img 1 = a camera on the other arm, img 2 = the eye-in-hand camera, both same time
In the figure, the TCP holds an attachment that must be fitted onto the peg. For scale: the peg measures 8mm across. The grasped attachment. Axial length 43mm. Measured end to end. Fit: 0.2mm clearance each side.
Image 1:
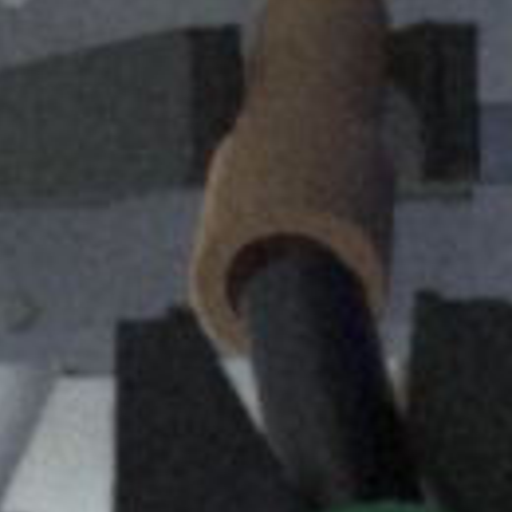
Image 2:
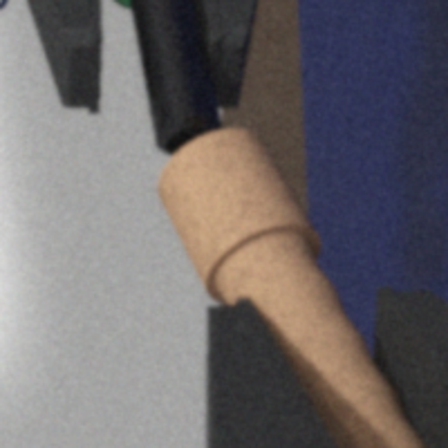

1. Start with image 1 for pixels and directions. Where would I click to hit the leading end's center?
(288, 287)

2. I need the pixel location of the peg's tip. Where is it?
(301, 296)

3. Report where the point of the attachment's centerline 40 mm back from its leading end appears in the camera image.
(323, 33)

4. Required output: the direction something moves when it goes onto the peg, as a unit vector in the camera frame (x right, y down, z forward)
[-0.04, 0.60, -0.80]

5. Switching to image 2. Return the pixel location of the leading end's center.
(211, 169)

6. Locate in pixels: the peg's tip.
(190, 143)

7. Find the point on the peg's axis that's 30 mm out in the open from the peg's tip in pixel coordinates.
(236, 371)

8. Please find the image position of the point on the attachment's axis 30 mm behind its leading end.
(328, 387)

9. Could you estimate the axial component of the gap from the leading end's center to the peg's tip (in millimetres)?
7.3 mm

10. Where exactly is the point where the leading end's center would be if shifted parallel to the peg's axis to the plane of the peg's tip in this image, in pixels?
(200, 117)

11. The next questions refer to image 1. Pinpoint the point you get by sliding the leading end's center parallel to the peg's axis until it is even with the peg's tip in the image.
(303, 356)

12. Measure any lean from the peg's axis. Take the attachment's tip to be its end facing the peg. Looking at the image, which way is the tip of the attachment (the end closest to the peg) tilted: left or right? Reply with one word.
left

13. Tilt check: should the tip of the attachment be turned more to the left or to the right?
right

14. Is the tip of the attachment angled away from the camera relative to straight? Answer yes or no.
no

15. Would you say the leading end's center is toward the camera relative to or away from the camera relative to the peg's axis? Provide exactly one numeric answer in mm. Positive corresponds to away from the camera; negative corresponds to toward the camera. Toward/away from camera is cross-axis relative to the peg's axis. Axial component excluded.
4.8

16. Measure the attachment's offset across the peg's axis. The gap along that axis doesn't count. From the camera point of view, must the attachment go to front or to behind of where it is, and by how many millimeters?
To front, 4.8 mm
